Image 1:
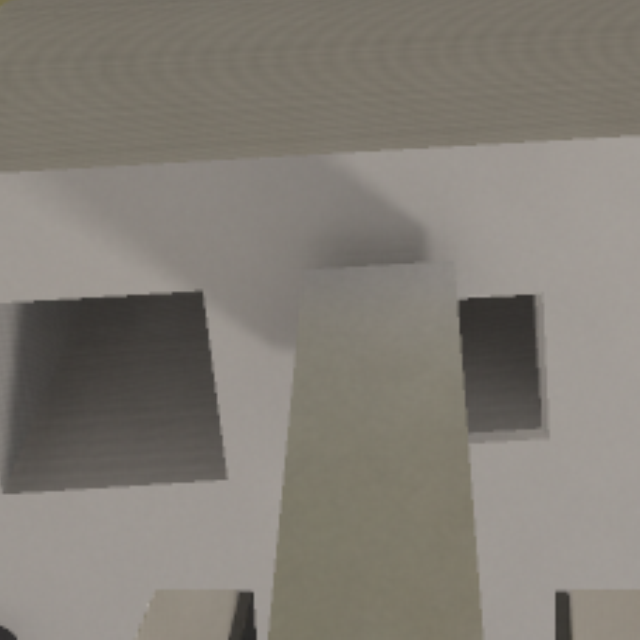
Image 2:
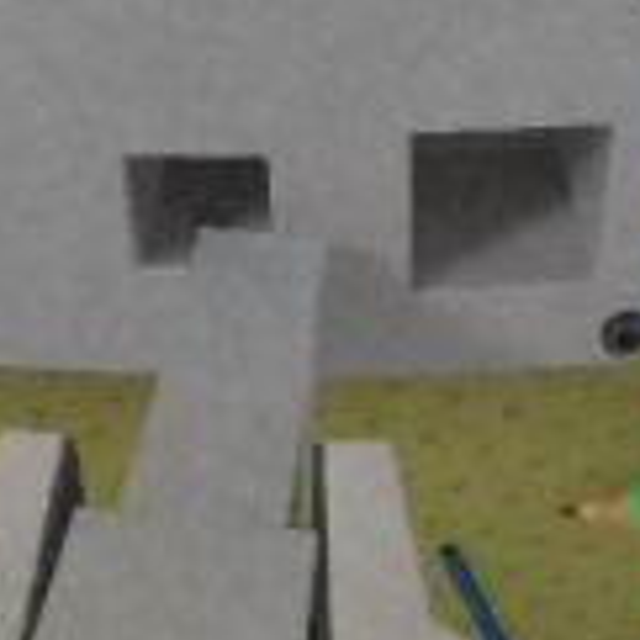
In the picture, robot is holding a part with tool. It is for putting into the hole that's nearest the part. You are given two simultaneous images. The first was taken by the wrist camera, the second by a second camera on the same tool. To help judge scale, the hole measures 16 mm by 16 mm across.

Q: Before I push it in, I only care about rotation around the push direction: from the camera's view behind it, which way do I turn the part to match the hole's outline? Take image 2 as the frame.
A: Counterclockwise
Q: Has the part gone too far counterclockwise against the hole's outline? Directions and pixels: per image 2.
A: No
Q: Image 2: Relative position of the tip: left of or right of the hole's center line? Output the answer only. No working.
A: right
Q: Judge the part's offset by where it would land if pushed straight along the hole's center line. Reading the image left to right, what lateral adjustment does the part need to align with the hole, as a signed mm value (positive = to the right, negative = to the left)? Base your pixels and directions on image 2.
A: -8 mm
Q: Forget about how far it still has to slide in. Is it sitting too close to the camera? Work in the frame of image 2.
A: No
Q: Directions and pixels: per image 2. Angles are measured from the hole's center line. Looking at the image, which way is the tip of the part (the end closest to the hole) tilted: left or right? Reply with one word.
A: right
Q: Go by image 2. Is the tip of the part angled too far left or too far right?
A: Too far right
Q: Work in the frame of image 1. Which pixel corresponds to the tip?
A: (381, 328)
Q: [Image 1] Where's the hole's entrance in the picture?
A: (458, 372)
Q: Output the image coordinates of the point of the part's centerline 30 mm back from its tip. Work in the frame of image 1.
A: (379, 598)
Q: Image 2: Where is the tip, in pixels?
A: (263, 280)
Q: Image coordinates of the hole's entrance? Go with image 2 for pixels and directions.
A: (200, 217)
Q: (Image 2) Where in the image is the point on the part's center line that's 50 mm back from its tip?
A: (191, 635)
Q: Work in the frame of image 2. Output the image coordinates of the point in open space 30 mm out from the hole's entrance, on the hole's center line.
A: (167, 400)
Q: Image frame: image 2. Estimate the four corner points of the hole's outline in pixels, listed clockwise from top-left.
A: (124, 159), (267, 159), (274, 271), (139, 270)
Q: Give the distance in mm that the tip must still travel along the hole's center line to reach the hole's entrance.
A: 2 mm
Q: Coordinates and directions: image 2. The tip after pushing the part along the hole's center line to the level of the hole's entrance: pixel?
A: (264, 268)
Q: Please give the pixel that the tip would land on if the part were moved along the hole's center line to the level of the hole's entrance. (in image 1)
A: (383, 312)
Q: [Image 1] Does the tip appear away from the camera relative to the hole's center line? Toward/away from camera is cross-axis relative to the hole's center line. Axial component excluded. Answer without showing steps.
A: no
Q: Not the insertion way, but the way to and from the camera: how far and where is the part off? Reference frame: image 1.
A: 7 mm too close to the camera
